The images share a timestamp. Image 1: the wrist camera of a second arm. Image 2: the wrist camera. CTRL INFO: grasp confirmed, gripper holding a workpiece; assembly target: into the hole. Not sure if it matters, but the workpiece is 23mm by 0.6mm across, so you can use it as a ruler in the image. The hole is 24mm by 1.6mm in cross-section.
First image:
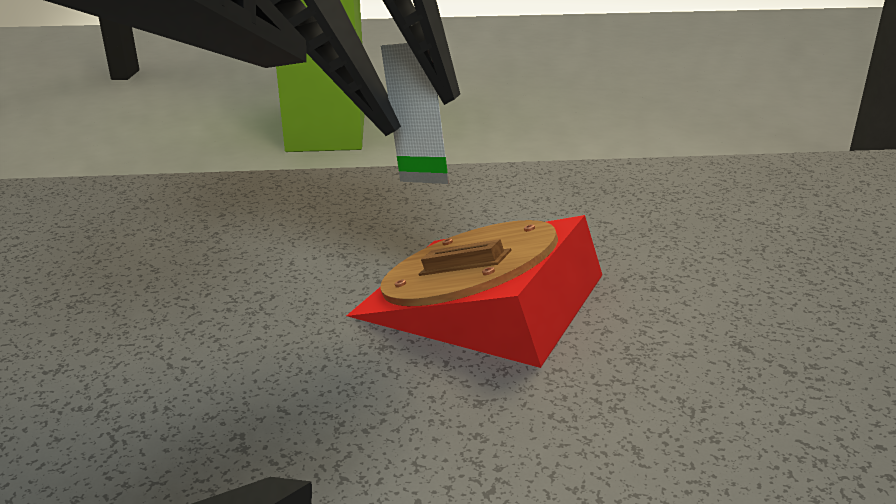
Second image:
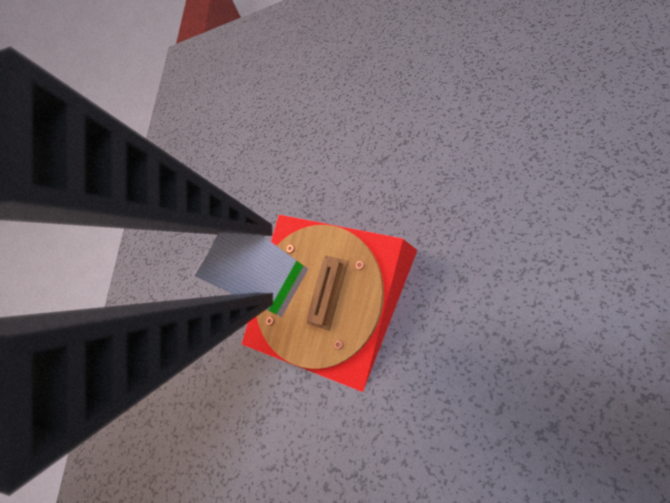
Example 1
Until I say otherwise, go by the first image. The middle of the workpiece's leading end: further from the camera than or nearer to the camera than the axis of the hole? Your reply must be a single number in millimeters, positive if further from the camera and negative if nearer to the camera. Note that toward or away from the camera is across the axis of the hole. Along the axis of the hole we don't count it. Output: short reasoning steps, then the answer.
The first image: tip at [424, 182], hole at [459, 249]
The second image: tip at [294, 292], hole at [322, 291]
Let g be the gap along the axis, d the offset away from the first image's camera, and s the offset to the right in the first image
s ≈ -4.4 mm
In the first image it looks 28.0 mm out along the axis: 0.96 g + 0.28 d = 28.0
In the second image it looks 11.1 mm out along the axis: 0.47 g + 0.76 d + 0.45 s = 11.1
Solving: g = 29.5 mm, d = -1.0 mm
=> -1.0

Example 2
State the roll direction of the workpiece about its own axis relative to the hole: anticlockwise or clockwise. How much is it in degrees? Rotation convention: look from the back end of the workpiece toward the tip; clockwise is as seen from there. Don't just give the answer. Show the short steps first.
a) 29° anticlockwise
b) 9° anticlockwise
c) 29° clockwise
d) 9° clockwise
Across its tip, its midline runs from [401, 181] to [447, 183]
Matched to the hole, that would run from [398, 182] to [450, 182]
So it's rolled about 9° clockwise
=> d

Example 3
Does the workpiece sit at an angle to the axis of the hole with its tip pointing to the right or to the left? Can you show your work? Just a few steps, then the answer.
Tip at [424, 182]
50 mm back along its center line: [405, 45]
If it were straight, that would be at [378, 51]
The difference has a component of 27.7 px to the right
At about 2.82 px/mm, that's 27.7 / 2.82 = 9.8 mm
Its back end leans asin(9.8 / 50) = 11° that way, so its tip points to the left
=> Left

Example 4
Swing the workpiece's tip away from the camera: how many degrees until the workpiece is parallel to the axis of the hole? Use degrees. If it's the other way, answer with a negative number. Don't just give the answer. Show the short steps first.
If it were straight, the workpiece would be seen about 79° from end-on
It's seen about 77° from end-on
Its back end leans 79 - 77 = 2° nearer to the camera, so its tip points further from the camera
=> -2

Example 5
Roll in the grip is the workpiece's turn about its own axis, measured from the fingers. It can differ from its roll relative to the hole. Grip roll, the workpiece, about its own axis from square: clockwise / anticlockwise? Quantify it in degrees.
Clockwise, 22°

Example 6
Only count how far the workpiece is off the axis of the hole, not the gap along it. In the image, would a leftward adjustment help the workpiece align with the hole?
No

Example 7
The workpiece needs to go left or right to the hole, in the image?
Right
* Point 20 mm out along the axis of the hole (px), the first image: [443, 201]
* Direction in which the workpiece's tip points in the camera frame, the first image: [0.13, 0.94, 0.31]
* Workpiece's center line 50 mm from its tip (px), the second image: [214, 244]
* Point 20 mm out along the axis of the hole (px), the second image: [301, 286]
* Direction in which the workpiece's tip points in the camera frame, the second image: [0.42, 0.38, 0.82]
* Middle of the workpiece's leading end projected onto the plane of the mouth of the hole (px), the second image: [326, 299]
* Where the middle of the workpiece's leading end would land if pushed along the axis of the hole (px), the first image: [449, 253]
